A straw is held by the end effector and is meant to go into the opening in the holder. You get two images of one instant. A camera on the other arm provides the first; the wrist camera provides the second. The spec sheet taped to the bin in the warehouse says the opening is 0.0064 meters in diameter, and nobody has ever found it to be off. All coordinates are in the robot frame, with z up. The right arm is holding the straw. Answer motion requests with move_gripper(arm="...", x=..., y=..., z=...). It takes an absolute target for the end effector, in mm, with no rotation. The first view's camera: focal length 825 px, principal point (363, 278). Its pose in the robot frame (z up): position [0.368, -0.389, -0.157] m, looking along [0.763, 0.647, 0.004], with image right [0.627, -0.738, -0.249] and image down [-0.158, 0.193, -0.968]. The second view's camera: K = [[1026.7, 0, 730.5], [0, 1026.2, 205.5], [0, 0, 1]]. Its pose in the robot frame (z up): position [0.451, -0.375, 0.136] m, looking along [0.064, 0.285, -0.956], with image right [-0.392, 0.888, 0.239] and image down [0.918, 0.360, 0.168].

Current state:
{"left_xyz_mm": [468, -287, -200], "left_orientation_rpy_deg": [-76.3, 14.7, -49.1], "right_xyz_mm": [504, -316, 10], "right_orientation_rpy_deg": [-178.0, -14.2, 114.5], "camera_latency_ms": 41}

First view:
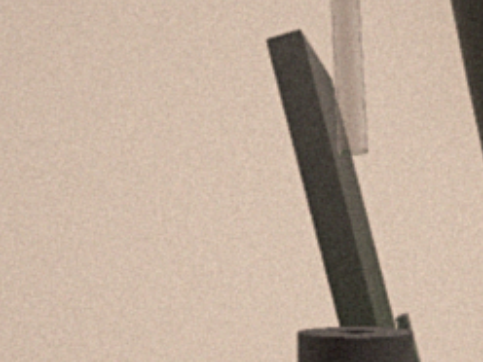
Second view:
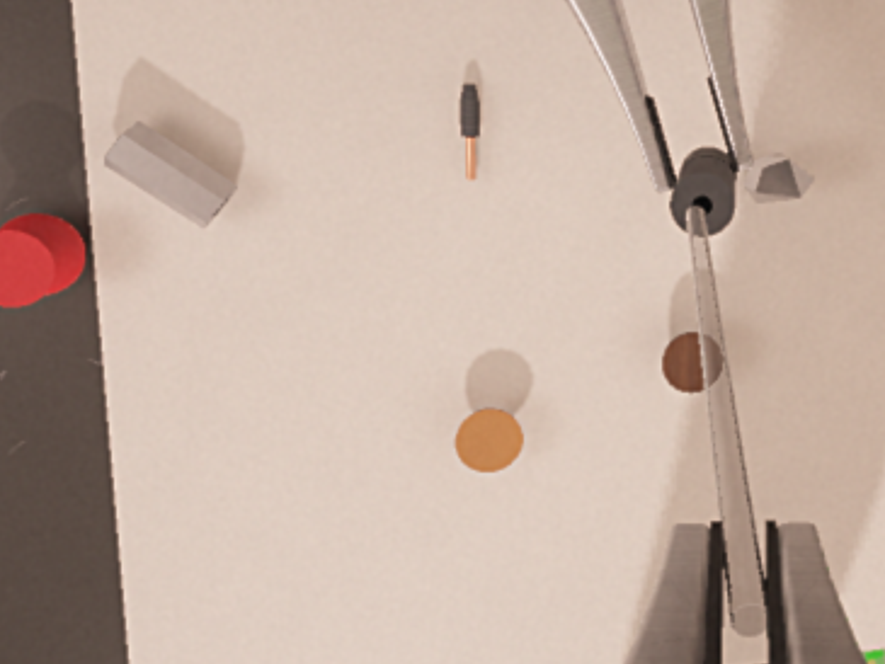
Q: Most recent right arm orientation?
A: [-178.0, -14.2, 114.5]
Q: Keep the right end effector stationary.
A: move_gripper(arm="right", x=504, y=-316, z=10)
